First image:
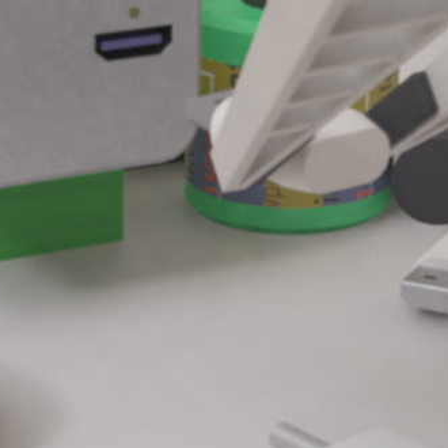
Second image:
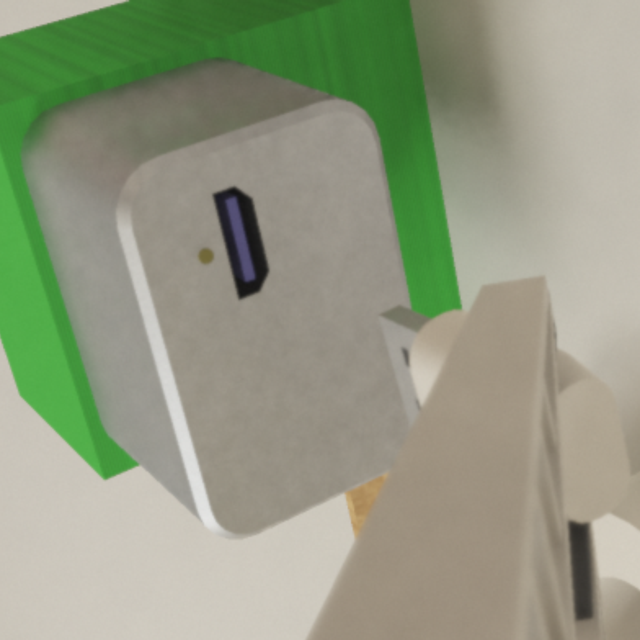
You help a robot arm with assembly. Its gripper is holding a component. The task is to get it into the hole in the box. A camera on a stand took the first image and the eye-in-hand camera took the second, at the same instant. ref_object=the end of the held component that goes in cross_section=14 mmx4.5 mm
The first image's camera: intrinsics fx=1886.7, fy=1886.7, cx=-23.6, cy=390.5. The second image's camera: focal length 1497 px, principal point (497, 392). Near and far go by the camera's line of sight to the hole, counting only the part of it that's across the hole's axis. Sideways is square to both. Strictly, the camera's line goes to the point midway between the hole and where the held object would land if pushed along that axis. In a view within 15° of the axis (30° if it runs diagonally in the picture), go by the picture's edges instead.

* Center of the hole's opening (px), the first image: (133, 43)
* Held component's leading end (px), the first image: (224, 105)
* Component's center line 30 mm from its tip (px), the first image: (340, 157)
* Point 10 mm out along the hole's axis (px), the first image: (159, 57)
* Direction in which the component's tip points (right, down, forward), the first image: [-0.43, -0.37, 0.83]
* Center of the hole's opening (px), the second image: (243, 241)
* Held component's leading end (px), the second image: (411, 364)
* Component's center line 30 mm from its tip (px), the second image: (578, 446)
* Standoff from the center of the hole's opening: 39.3 mm
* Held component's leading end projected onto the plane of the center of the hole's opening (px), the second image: (249, 269)
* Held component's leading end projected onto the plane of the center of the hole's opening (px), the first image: (113, 46)
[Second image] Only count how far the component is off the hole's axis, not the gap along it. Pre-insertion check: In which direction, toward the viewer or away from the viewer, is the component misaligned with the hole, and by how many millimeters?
Away from the viewer, 2.7 mm
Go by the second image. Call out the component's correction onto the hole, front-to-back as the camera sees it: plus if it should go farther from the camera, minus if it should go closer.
-2.7 mm
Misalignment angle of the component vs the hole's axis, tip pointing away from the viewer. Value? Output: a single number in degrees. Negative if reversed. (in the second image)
3
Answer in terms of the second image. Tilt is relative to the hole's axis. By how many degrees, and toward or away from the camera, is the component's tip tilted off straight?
3 degrees, away from the camera.
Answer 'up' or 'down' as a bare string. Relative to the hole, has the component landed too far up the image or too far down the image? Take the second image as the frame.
down
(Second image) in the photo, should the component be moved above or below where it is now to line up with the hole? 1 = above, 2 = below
1
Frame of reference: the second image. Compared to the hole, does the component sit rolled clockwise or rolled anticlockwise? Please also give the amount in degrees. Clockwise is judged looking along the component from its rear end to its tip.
Anticlockwise, 3°
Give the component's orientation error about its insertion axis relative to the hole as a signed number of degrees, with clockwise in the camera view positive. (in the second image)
-3°
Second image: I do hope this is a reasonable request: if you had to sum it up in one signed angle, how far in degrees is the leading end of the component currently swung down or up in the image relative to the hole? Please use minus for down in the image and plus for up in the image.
-3°
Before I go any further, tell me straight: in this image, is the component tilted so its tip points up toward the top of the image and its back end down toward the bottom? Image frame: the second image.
No
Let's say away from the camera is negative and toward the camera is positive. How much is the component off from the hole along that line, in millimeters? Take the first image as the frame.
+3.3 mm
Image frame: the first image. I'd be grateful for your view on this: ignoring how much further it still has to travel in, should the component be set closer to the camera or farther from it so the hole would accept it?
farther
